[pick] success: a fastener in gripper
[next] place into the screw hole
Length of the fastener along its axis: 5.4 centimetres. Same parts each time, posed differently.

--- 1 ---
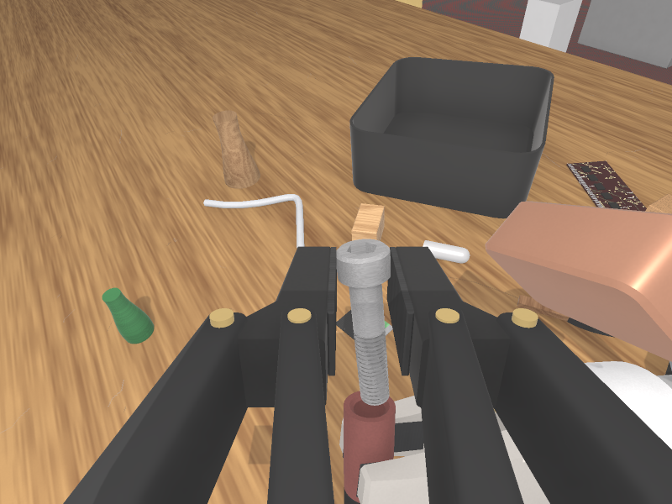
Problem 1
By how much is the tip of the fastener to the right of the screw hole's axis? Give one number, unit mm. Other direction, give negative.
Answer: +1.8

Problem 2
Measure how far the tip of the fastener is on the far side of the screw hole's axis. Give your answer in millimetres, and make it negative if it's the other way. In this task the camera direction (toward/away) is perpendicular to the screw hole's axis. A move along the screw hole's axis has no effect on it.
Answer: -0.8
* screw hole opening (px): (369, 405)
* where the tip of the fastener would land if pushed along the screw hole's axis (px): (374, 406)
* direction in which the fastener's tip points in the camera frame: [0.10, 0.90, 0.42]

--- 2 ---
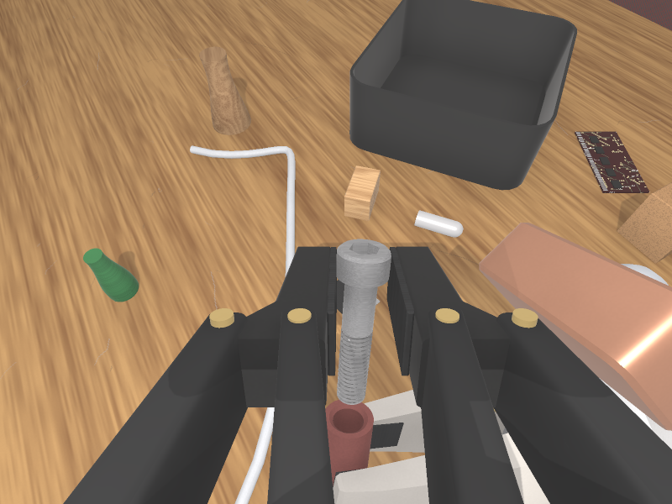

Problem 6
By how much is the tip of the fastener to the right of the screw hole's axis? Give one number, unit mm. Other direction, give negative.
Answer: +0.1

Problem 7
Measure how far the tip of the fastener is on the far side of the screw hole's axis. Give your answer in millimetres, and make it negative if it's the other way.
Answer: -0.3
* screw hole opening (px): (348, 417)
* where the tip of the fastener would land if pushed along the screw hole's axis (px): (348, 418)
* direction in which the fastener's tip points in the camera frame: [-0.06, 0.90, 0.43]

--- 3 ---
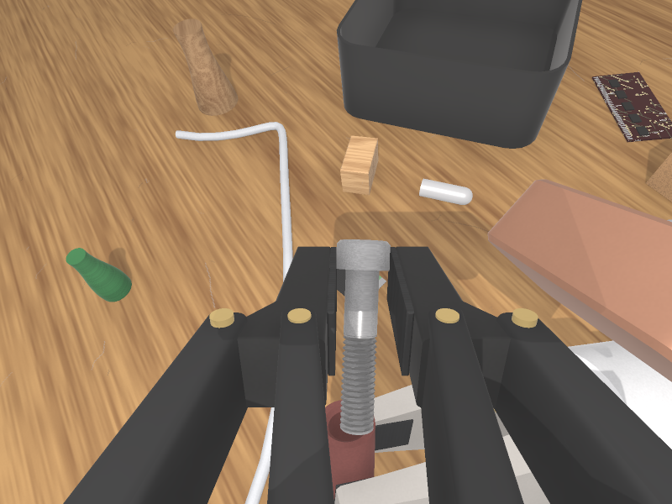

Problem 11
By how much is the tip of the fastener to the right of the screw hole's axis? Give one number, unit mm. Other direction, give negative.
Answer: +3.1

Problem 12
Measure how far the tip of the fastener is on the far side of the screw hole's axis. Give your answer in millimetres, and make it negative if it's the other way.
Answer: -5.0
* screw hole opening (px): (346, 422)
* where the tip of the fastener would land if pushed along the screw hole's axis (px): (356, 436)
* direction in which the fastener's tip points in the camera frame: [-0.04, 1.00, 0.00]

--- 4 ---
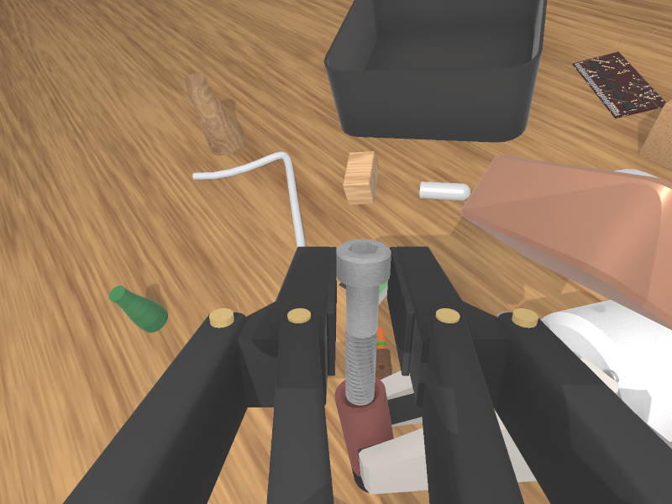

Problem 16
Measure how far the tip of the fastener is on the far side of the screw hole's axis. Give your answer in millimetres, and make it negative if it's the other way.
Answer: -2.1
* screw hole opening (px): (359, 392)
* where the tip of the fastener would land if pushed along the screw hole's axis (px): (360, 397)
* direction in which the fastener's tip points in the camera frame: [0.00, 0.90, 0.43]

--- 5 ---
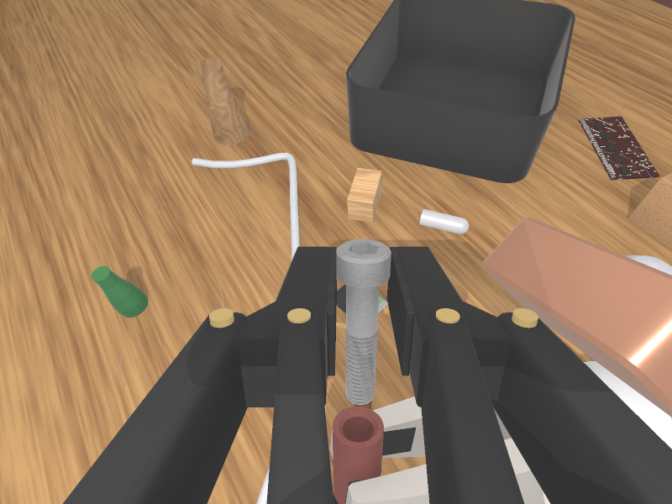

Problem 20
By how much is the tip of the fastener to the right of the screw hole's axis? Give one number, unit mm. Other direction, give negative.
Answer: +0.3

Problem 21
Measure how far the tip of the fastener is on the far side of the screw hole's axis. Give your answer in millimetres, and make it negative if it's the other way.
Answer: +2.4
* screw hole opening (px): (358, 425)
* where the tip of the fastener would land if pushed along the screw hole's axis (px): (359, 420)
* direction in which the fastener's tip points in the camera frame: [0.00, 0.90, 0.44]

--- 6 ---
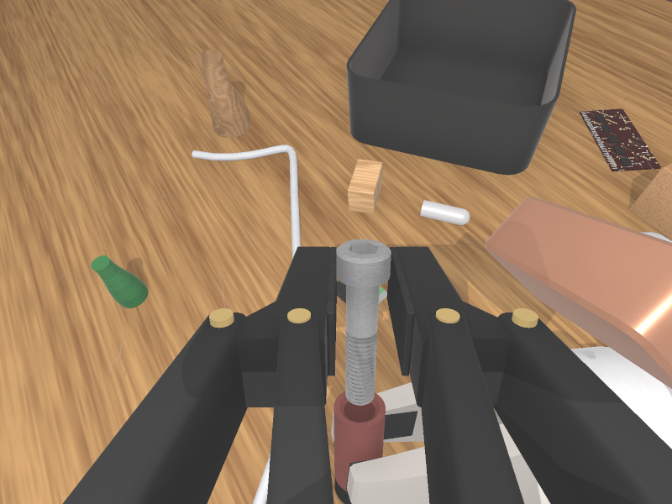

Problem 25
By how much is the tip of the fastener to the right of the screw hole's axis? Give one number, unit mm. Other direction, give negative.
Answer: 0.0

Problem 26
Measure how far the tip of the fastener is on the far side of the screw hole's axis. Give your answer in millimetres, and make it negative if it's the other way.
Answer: 0.0
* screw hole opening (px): (359, 406)
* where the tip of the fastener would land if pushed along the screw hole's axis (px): (359, 406)
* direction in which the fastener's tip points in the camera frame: [0.00, 0.90, 0.43]

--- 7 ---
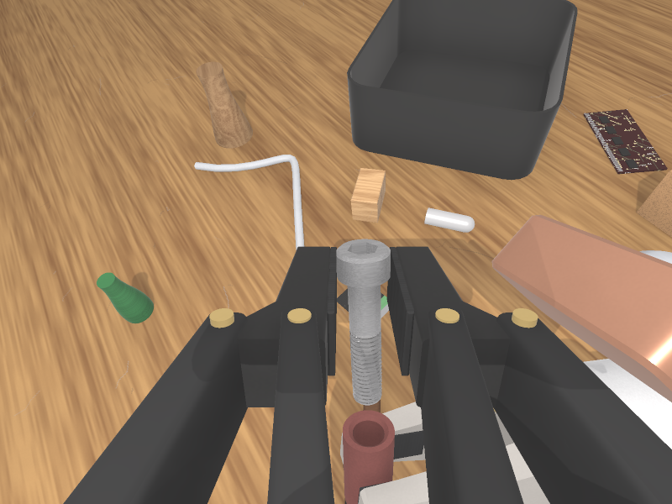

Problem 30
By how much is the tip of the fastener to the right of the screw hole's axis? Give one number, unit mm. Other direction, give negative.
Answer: -0.5

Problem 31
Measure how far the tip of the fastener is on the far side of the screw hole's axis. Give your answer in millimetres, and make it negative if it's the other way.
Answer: +4.4
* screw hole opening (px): (368, 430)
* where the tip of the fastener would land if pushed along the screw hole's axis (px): (367, 419)
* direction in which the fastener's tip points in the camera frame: [0.05, 0.90, 0.43]

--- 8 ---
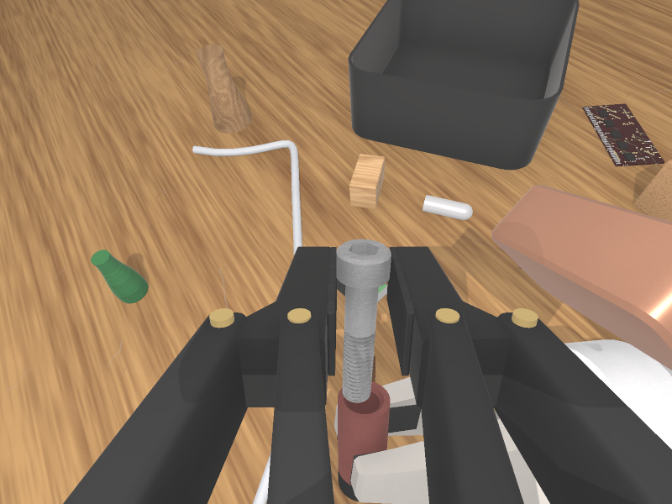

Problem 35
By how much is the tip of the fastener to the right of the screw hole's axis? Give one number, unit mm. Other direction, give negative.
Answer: -2.6

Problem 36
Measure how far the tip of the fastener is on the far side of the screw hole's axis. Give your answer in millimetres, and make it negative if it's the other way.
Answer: +1.7
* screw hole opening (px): (363, 398)
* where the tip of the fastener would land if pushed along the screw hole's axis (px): (356, 394)
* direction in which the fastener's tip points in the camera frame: [-0.02, 0.89, 0.46]
